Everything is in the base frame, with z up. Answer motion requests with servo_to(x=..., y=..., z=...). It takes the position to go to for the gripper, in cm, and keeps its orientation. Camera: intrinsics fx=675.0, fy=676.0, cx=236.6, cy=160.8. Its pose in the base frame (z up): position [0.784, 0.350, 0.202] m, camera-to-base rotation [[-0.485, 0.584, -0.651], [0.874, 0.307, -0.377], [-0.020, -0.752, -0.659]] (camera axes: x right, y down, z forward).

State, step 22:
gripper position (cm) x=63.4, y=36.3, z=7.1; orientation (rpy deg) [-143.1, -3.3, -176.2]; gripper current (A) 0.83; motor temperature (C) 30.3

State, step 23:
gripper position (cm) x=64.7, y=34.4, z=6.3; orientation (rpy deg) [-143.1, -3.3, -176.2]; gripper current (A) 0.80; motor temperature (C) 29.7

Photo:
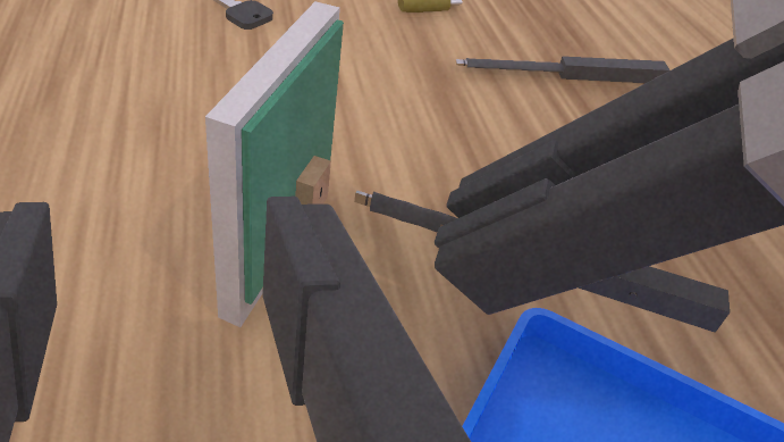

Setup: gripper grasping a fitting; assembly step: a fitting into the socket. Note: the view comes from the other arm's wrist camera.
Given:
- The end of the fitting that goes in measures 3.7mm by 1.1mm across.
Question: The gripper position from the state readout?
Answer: x=64.7, y=34.4, z=6.3
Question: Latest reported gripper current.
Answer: 0.80 A
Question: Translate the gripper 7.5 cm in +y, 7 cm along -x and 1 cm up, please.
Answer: servo_to(x=57.7, y=41.9, z=7.3)
